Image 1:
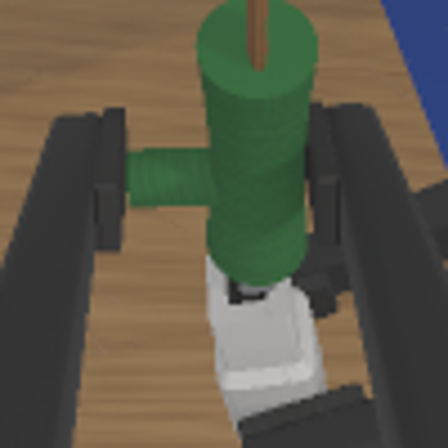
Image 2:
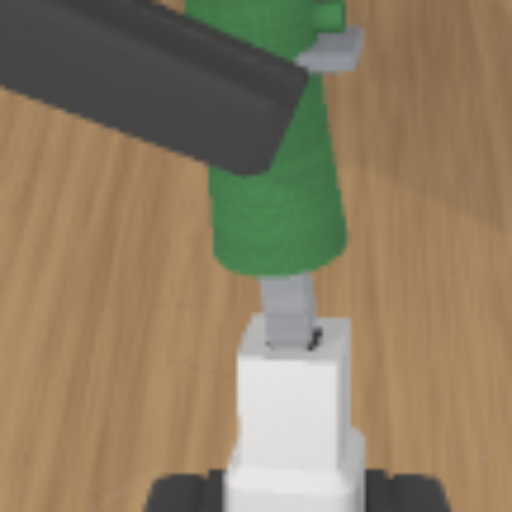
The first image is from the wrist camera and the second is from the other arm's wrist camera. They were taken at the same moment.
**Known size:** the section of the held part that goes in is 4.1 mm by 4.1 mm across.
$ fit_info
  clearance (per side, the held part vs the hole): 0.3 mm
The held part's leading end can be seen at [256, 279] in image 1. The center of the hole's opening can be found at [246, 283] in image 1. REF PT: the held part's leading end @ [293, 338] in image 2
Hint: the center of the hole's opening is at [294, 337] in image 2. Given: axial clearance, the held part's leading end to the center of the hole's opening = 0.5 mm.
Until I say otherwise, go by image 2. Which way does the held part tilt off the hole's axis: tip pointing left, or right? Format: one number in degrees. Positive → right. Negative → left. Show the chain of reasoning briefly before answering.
Tip at [293, 338]
30 mm back along its center line: [254, 41]
If it were straight, that would be at [289, 25]
The difference has a component of 34.6 px left
At about 11.68 px/mm, that's 34.6 / 11.68 = 3.0 mm
Its tail end leans asin(3.0 / 30) = 6° that way, so its tip points right
Answer: 6

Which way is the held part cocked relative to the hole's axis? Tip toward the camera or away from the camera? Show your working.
If it were straight, the held part would be seen about 64° from end-on
It's seen about 56° from end-on
Its tail end leans 64 - 56 = 8° toward the camera, so its tip points away from the camera
Answer: away
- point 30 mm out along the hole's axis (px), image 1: [200, 134]
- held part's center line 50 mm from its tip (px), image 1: [257, 25]
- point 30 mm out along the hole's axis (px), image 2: [291, 28]
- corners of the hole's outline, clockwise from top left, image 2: [274, 325], [322, 328], [316, 349], [266, 346]
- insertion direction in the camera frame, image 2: [0.01, 0.95, 0.31]
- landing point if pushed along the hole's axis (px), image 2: [293, 343]
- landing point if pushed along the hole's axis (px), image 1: [257, 281]

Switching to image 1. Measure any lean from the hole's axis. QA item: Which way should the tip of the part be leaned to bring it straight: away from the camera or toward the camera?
The tip should be leaned 6° toward the camera.

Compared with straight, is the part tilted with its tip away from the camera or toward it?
It's tilted with its tip away from the camera.
